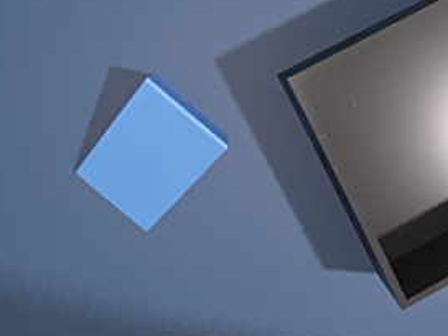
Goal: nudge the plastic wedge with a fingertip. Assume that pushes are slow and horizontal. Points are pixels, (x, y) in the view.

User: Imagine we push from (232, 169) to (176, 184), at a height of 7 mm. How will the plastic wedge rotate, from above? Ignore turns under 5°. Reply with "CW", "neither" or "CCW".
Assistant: CW
